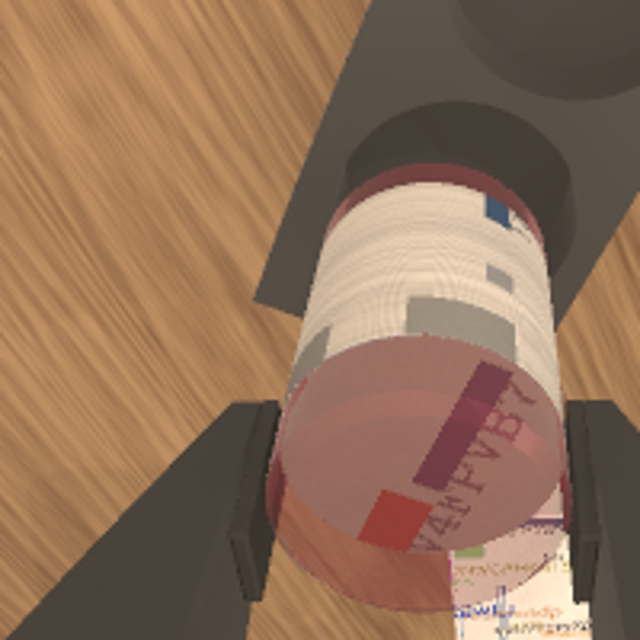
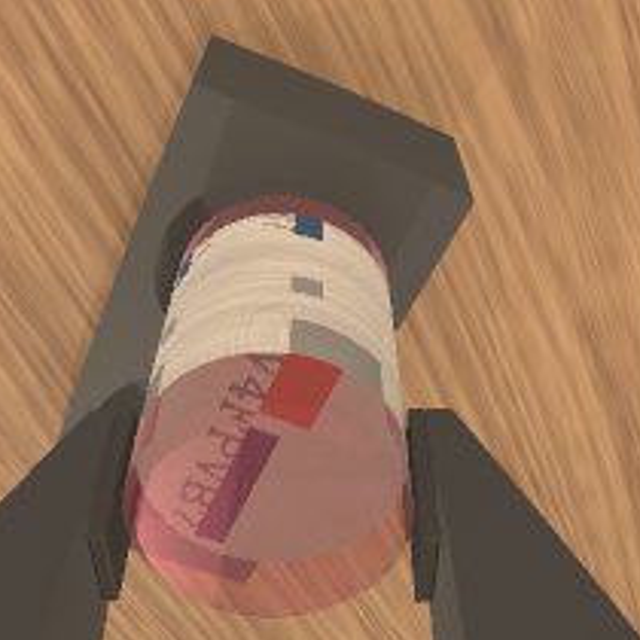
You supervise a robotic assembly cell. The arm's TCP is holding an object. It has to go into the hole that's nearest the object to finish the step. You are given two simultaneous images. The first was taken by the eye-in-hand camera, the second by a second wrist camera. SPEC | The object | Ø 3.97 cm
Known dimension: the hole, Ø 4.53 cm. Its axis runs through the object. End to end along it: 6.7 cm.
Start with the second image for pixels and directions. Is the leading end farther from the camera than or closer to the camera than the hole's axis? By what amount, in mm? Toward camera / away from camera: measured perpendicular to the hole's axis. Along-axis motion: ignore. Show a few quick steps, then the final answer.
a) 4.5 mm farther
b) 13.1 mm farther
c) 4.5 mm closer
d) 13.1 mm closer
The second image: leading end at (283, 286), hole at (265, 281)
The first image: leading end at (434, 257), hole at (456, 215)
Let g be the gap along the axis, d the offset away from the second image's camera, and s the offset to the right in the second image
s ≈ 3.5 mm
In the second image it looks 0.6 mm out along the axis: 0.51 g + 0.86 d - 0.02 s = 0.6
In the first image it looks 7.8 mm out along the axis: 0.45 g - 0.89 d - 0.05 s = 7.8
Solving: g = 8.9 mm, d = -4.5 mm
Answer: c
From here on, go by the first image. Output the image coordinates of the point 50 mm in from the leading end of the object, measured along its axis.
(422, 438)
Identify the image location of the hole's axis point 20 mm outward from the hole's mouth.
(454, 268)
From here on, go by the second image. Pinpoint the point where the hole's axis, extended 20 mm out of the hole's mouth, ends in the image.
(260, 336)
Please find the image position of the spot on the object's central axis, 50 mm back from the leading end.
(271, 452)
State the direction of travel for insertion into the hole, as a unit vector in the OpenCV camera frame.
[0.00, -0.65, 0.76]
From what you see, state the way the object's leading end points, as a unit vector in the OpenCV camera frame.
[0.00, -0.64, 0.77]
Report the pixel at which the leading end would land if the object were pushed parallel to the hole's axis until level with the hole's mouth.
(284, 263)
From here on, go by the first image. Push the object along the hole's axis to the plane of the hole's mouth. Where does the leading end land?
(435, 234)
